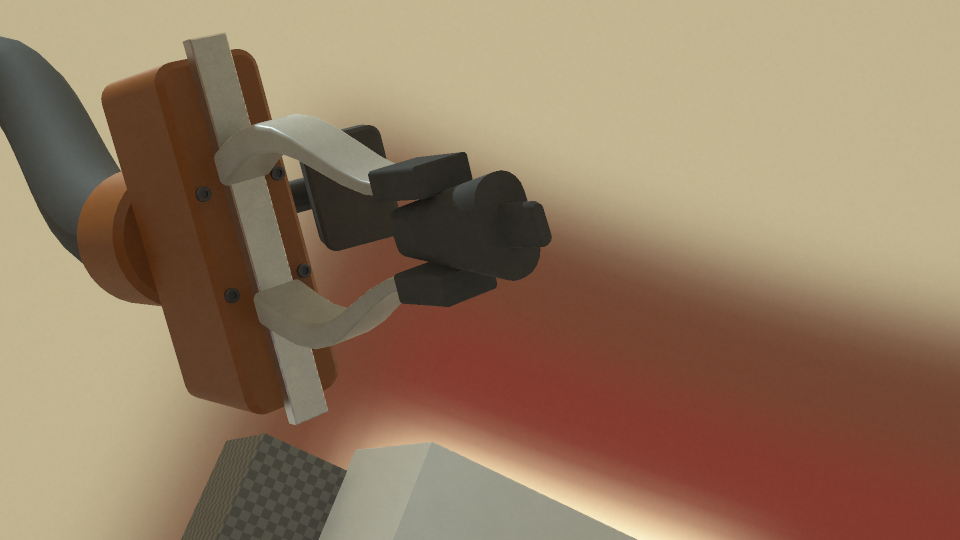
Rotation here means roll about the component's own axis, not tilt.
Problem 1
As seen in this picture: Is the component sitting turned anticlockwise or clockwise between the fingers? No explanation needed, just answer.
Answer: anticlockwise
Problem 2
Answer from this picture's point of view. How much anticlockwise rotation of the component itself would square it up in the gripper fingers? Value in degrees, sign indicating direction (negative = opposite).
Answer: -4.2
